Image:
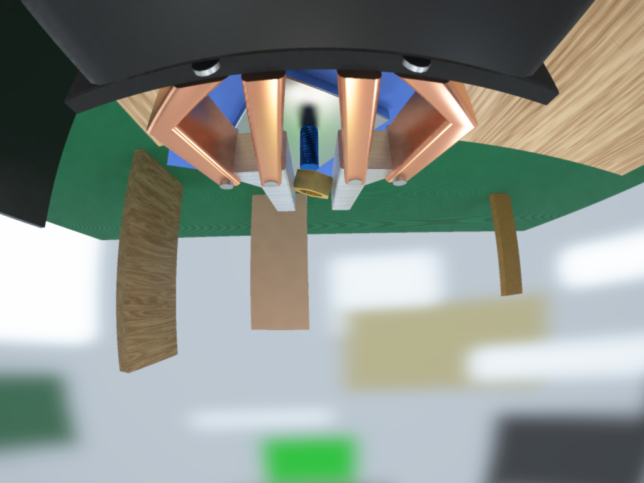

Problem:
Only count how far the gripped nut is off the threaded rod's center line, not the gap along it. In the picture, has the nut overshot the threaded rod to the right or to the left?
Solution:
It has overshot to the right.
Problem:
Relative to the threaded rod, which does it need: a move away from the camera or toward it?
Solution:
away
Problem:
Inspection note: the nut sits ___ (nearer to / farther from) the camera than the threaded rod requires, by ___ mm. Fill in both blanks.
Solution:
Nearer to, 13.4 mm
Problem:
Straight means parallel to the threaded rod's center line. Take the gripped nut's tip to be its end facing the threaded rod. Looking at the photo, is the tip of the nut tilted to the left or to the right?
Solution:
To the right.
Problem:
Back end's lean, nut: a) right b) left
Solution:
b
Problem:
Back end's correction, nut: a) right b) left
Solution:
a
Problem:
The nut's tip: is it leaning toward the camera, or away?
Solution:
toward
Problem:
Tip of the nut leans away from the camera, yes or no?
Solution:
No
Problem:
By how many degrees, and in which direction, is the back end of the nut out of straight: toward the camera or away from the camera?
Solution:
12°, away from the camera
